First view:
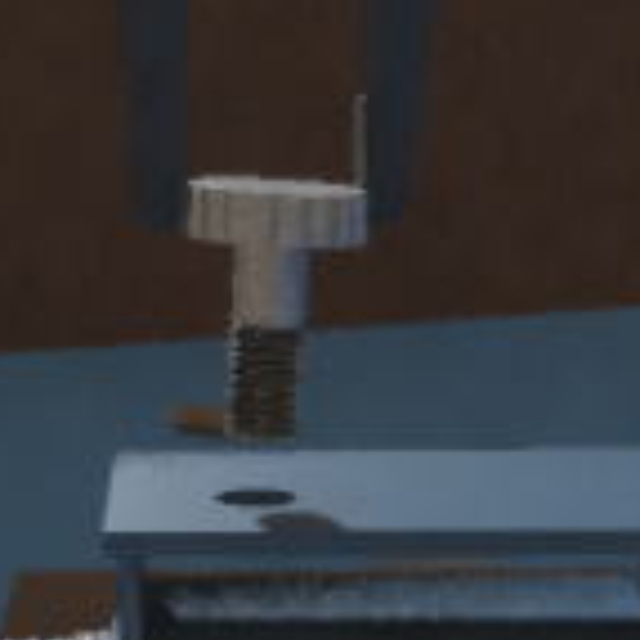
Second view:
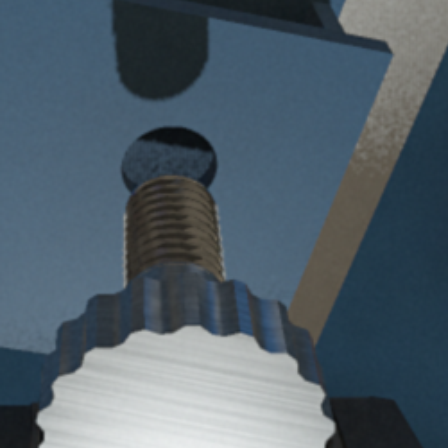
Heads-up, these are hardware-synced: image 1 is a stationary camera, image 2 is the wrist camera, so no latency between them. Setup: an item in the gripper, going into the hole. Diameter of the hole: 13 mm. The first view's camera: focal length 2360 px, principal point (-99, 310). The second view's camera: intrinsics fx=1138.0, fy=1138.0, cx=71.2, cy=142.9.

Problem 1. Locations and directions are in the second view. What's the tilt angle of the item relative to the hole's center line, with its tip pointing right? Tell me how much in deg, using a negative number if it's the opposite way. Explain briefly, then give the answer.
Tip at (170, 211)
30 mm back along its center line: (180, 374)
If it were straight, that would be at (202, 374)
The difference has a component of 21.5 px left
At about 9.63 px/mm, that's 21.5 / 9.63 = 2.2 mm
Its tail end leans asin(2.2 / 30) = 4° that way, so its tip points right
Answer: 4
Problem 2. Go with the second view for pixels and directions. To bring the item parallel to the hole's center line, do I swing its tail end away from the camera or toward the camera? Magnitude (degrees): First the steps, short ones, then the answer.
If it were straight, the item would be seen about 35° from end-on
It's seen about 34° from end-on
Its tail end leans 35 - 34 = 1° toward the camera, so its tip points away from the camera
Answer: away, 1 degree
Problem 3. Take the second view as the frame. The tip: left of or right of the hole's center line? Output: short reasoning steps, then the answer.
Tip at (170, 211), hole at (169, 167)
Gap along the axis ≈ 10.0 mm
Pushed straight in, it lands at (162, 168)
Its miss has a component of 7.1 px left
Scale that way ≈ 7.48 px/mm
Offset = 7.1 / 7.48 = 0.9 mm
Answer: left
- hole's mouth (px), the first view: (256, 497)
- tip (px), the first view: (260, 435)
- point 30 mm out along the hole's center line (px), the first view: (253, 310)
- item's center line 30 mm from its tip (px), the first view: (272, 247)
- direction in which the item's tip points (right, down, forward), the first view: [-0.04, 0.99, 0.14]
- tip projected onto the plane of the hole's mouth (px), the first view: (261, 497)
